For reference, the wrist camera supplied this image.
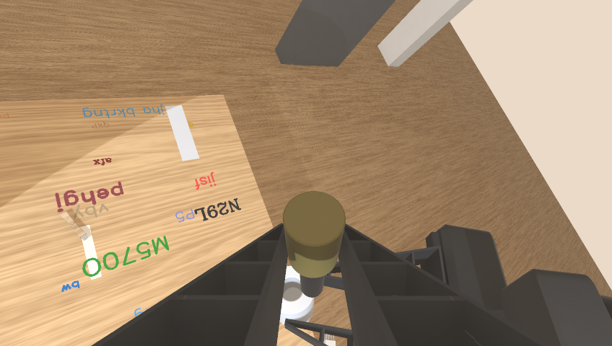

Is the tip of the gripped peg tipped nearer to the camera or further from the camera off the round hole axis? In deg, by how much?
0°

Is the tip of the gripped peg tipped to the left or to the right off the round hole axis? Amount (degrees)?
0°

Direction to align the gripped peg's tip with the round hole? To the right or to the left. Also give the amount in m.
left, 0.0123 m

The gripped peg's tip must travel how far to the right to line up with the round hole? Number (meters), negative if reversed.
-0.0123

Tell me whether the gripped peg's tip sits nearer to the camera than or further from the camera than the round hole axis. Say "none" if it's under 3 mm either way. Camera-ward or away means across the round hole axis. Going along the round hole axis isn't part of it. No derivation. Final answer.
none

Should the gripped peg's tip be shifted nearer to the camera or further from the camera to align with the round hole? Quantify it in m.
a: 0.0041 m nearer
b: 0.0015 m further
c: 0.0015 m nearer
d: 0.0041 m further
b

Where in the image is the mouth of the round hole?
[291, 288]

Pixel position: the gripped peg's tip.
[311, 285]

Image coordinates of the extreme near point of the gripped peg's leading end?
[313, 297]

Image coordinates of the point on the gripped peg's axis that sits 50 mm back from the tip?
[313, 250]

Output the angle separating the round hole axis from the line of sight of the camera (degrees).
16°

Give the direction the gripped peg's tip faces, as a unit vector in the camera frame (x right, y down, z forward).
[0.01, 0.63, 0.78]

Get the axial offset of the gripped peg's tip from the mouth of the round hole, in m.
0.0069 m

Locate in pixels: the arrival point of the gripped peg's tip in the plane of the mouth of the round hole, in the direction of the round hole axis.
[311, 289]

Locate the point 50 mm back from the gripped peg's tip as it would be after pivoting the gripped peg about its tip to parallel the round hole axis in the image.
[313, 250]
